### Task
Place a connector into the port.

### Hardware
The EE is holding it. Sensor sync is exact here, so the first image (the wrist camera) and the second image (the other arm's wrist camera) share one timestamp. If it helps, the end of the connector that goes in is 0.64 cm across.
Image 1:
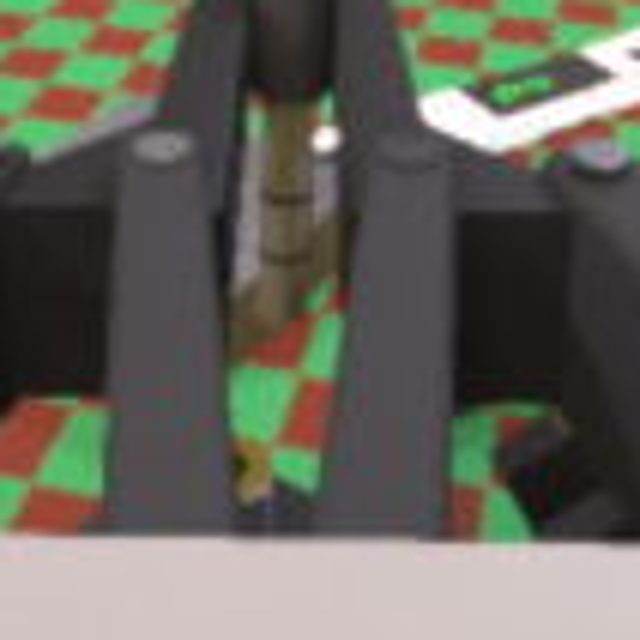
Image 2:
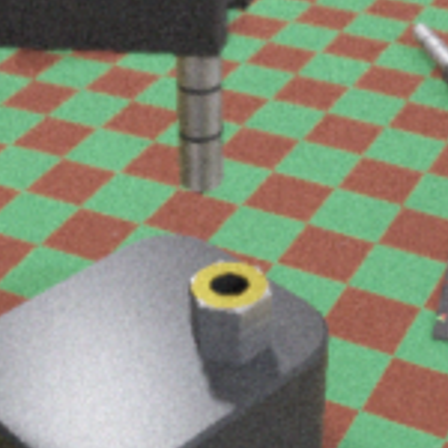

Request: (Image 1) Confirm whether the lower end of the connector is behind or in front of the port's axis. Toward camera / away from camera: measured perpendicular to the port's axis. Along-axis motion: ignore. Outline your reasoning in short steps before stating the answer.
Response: Image 1: bottom at (282, 314), port at (220, 466)
Image 2: bottom at (201, 184), port at (229, 284)
Let g be the gap along the axis, d the offset away from image 1's camera, and s the offset to the right in image 1
s ≈ 7.6 mm
In image 1 it looks 15.9 mm out along the axis: 0.74 g + 0.68 d - 0.02 s = 15.9
In image 2 it looks -3.8 mm across the axis (right is positive): 0.98 d - 0.21 s = -3.8
Solving: g = 23.8 mm, d = -2.2 mm
So: In front

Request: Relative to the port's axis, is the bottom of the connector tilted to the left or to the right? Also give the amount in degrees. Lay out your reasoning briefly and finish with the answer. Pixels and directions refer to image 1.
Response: Bottom at (282, 314)
30 mm back along its center line: (289, 85)
If it were straight, that would be at (284, 88)
The difference has a component of 5.5 px to the right
At about 8.82 px/mm, that's 5.5 / 8.82 = 0.6 mm
Its upper end leans asin(0.6 / 30) = 1° that way, so its bottom points to the left
So: 1 degree left
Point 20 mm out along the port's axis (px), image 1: (219, 330)
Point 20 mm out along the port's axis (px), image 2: (227, 180)
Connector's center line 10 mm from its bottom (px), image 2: (200, 125)
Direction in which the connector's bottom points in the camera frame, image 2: [0.01, 0.71, 0.71]
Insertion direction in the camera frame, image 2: [0.03, 0.73, 0.69]
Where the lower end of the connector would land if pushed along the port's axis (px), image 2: (206, 312)
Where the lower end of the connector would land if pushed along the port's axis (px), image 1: (281, 478)
